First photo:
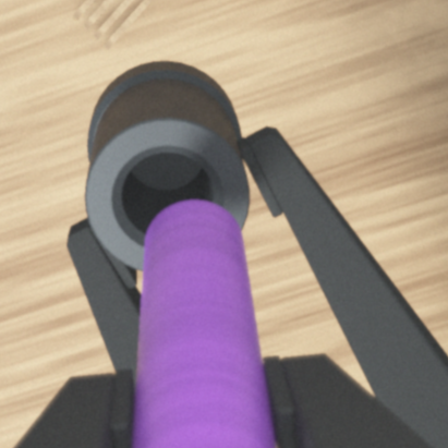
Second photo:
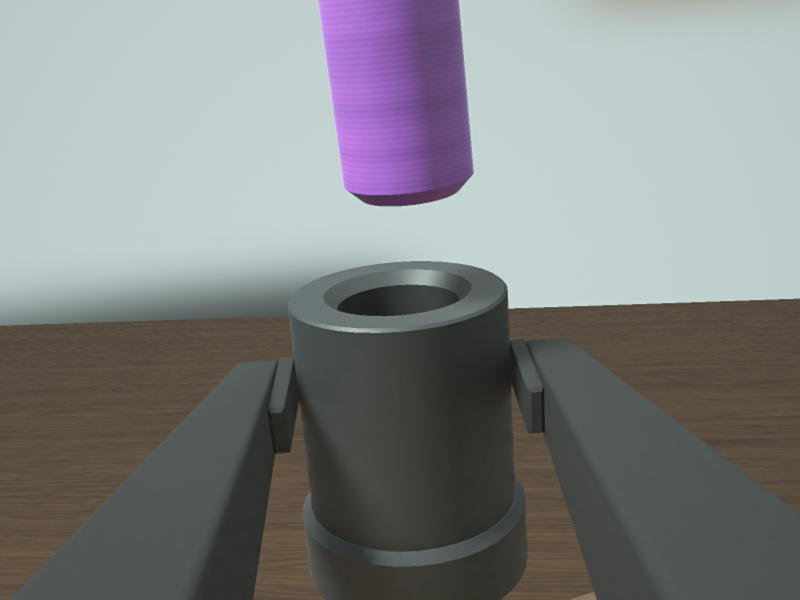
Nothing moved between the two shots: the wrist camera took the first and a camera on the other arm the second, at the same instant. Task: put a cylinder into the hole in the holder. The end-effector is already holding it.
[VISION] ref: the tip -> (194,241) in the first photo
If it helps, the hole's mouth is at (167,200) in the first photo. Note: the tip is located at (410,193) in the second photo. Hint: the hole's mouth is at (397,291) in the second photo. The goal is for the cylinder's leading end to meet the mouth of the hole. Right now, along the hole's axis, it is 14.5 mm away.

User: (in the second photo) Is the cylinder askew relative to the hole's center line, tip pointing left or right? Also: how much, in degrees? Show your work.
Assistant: Tip at (410,193)
20 mm back along its center line: (392,34)
If it were straight, that would be at (399,33)
The difference has a component of 6.7 px left
At about 8.15 px/mm, that's 6.7 / 8.15 = 0.8 mm
Its rear end leans asin(0.8 / 20) = 2° that way, so its tip points right
=> Right, 2°
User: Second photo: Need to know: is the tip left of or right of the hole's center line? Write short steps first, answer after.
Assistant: Tip at (410,193), hole at (397,291)
Gap along the axis ≈ 14.5 mm
Pushed straight in, it lands at (418,298)
Its miss has a component of 20.1 px right
Scale that way ≈ 7.26 px/mm
Offset = 20.1 / 7.26 = 2.8 mm
=> Right
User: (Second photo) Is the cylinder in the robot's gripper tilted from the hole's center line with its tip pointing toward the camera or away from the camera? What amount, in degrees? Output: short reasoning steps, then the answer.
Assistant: If it were straight, the cylinder would be seen about 79° from end-on
It's seen about 77° from end-on
Its rear end leans 79 - 77 = 2° toward the camera, so its tip points away from the camera
=> Away, 2°
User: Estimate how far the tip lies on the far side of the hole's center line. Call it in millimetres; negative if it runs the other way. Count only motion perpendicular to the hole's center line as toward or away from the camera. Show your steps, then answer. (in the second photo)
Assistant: The second photo: tip at (410,193), hole at (397,291)
The first photo: tip at (194,241), hole at (167,200)
Let g be the gap along the axis, d the offset away from the second photo's camera, and s the offset to the right in the second photo
s ≈ 2.8 mm
In the second photo it looks 12.5 mm out along the axis: 0.95 g + 0.3 d = 12.5
In the first photo it looks 7.2 mm out along the axis: 0.33 g - 0.86 d - 0.39 s = 7.2
Solving: g = 14.5 mm, d = -4.1 mm
=> -4.1
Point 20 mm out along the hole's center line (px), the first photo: (169,240)
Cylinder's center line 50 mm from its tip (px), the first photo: (201,407)
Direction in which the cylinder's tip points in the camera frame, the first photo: [-0.03, -0.48, 0.87]
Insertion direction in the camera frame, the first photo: [-0.05, -0.44, 0.90]
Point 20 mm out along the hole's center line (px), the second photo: (385,147)
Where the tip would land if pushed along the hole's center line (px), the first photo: (190,212)
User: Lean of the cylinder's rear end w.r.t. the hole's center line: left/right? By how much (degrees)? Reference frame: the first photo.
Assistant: Left, 1°
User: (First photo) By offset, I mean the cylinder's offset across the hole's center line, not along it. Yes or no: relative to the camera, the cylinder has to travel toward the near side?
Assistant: Yes
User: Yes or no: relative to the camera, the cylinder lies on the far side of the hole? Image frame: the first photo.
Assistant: Yes
